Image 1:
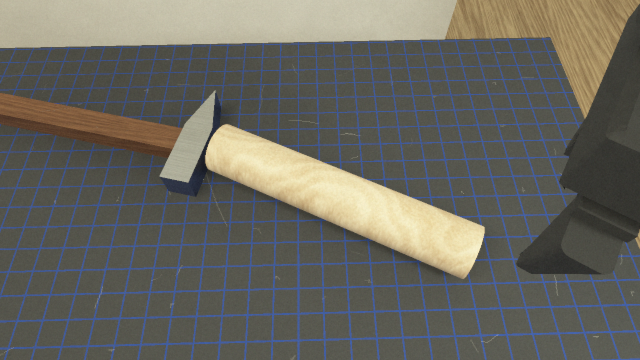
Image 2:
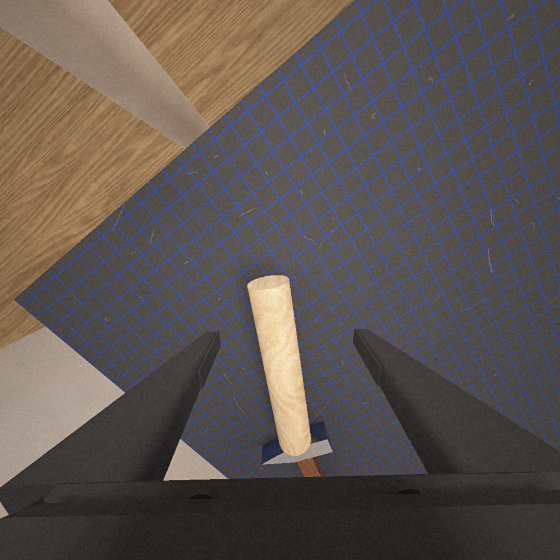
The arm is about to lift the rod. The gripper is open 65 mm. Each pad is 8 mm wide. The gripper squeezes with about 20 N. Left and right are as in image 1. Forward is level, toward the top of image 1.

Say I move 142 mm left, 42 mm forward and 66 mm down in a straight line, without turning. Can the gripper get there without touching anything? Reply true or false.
true
